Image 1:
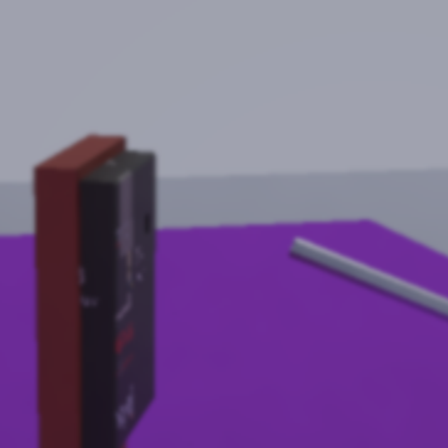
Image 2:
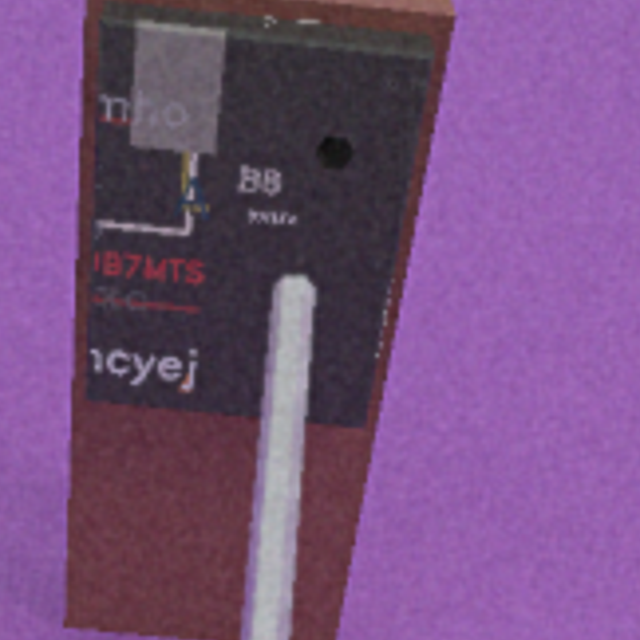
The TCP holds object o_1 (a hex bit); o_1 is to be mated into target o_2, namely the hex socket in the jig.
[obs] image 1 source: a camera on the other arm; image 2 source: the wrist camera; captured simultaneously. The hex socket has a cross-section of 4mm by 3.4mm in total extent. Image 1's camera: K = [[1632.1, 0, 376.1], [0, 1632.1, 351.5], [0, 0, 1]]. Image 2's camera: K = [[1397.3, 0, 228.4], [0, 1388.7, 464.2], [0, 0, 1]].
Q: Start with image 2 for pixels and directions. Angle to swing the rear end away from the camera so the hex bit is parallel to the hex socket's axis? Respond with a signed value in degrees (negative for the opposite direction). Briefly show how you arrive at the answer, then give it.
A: If it were straight, the hex bit would be seen about 29° from end-on
It's seen about 48° from end-on
Its rear end leans 48 - 29 = 19° further from the camera, so its tip points nearer to the camera
=> -19
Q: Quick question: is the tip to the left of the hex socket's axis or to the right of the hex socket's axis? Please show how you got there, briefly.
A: Tip at (294, 286), hex socket at (334, 153)
Gap along the axis ≈ 24.6 mm
Pushed straight in, it lands at (295, 166)
Its miss has a component of 39.3 px to the left
Scale that way ≈ 10.16 px/mm
Offset = 39.3 / 10.16 = 3.9 mm
=> left
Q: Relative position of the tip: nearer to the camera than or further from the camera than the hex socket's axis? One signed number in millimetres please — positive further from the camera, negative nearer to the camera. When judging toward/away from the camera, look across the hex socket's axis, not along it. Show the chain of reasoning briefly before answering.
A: Image 2: tip at (294, 286), hex socket at (334, 153)
Image 1: tip at (292, 247), hex socket at (147, 224)
Let g be the gap along the axis, d the offset away from image 2's camera, and s the offset to the right in image 2
s ≈ -3.9 mm
In image 2 it looks 10.9 mm out along the axis: 0.4 g + 0.92 d + 0.03 s = 10.9
In image 1 it looks 23.5 mm out along the axis: 0.98 g + 0.06 d + 0.18 s = 23.5
Solving: g = 24.6 mm, d = 1.3 mm
=> +1.3
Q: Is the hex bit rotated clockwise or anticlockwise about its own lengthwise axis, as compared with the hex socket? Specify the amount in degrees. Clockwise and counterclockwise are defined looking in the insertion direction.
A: Can't tell exactly from this view: probably between 5 degrees clockwise and 24 degrees anticlockwise. I'd look again from closer, or from another side.
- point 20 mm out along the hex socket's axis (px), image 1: (267, 230)
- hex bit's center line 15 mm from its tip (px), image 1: (377, 281)
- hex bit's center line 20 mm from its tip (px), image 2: (278, 480)
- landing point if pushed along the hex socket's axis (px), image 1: (142, 239)
